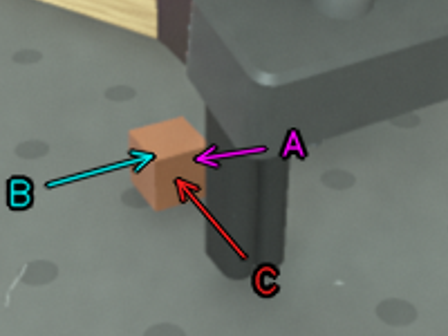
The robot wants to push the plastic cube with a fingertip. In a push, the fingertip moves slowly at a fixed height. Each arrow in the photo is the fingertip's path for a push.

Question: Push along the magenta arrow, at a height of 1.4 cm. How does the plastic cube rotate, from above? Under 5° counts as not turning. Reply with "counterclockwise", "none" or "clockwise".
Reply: clockwise
